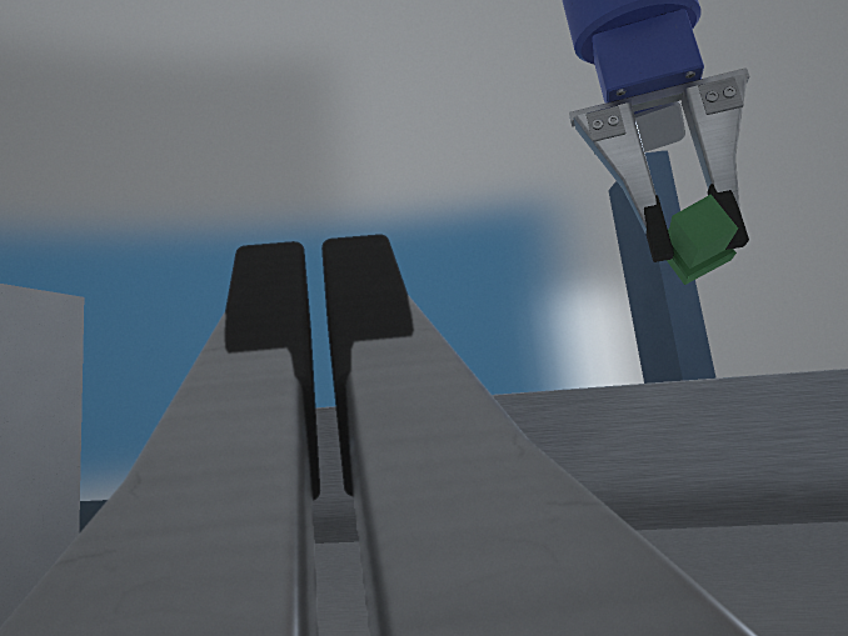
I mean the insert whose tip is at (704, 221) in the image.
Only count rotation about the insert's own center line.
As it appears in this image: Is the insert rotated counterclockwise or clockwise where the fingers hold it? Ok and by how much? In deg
counterclockwise, 20.0°
